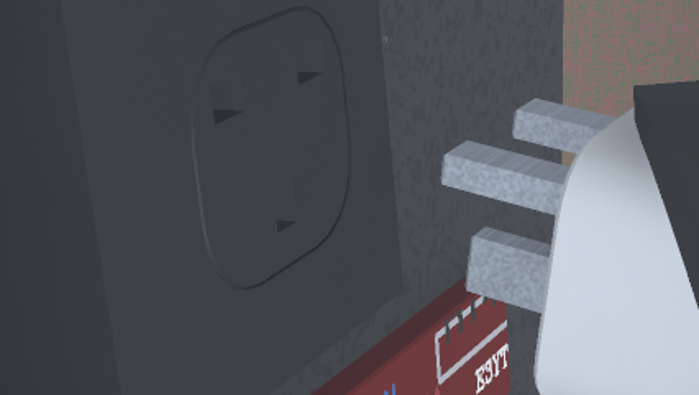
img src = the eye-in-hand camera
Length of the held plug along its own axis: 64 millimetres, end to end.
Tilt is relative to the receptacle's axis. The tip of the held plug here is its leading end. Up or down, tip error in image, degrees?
Up 11°
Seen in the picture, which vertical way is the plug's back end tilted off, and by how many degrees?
Down, 11°
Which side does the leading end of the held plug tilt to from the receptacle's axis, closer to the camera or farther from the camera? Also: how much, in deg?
Closer, 3 degrees
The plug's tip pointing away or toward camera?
toward
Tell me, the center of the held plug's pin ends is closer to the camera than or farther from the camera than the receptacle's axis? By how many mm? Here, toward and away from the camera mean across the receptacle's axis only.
Farther, 0.6 mm
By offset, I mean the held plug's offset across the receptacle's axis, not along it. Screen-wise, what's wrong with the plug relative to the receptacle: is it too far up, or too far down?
It's too far down on the screen.
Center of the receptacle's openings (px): [278, 145]
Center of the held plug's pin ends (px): [479, 206]
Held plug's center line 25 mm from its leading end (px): [659, 255]
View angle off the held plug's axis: 70 degrees
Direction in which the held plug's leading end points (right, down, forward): [-0.88, -0.26, 0.39]
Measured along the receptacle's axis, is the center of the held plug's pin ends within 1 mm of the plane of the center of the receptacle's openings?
No
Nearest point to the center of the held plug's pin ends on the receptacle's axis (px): [480, 156]
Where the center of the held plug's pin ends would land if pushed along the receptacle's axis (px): [277, 192]
